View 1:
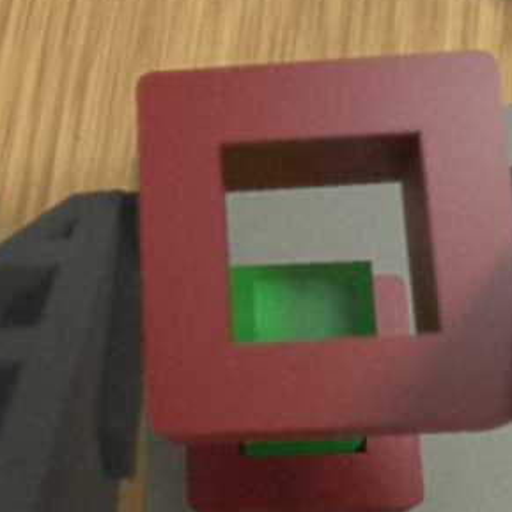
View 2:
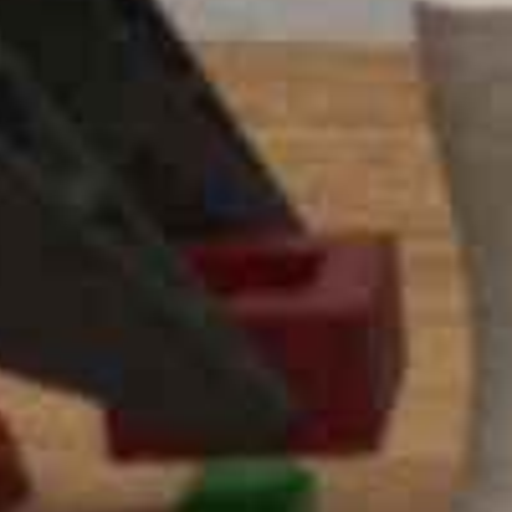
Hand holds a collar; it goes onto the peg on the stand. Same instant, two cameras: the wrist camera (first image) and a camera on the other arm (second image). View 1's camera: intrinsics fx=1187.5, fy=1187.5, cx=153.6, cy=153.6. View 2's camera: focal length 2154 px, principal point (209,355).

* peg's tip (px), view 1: (305,328)
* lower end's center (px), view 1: (319,273)
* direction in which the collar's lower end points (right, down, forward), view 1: [0.09, 0.28, 0.95]
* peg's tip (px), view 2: (240,475)
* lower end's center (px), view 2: (264,412)
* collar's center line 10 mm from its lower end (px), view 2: (253,314)
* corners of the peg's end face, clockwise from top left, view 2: (207,458), (290,460), (274,492), (189,490)
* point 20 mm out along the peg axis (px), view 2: (229,282)
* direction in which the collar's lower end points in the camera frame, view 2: [0.11, 0.94, 0.31]
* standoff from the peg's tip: 7 mm
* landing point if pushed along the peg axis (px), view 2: (267,480)
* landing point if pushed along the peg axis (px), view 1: (316,293)
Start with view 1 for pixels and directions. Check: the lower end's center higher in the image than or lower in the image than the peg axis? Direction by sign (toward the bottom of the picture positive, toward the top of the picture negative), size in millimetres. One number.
-3
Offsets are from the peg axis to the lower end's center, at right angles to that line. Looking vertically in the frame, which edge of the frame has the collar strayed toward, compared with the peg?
The top edge
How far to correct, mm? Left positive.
1 mm
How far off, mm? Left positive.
-1 mm
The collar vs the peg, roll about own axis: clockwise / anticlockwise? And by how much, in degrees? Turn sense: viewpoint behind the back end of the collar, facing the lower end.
1 degree anticlockwise
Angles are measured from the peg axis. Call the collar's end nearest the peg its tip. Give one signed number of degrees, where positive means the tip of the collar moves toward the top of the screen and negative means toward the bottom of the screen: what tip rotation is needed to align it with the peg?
-3
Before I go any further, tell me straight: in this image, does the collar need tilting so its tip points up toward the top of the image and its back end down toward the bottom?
No
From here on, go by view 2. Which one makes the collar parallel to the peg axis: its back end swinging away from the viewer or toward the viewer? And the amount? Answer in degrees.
0 degrees
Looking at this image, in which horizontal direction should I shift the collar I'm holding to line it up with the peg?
To the left.
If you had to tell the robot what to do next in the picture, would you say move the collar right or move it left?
I'd say move it left.
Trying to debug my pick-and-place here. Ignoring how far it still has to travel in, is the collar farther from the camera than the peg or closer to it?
Closer
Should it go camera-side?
No.
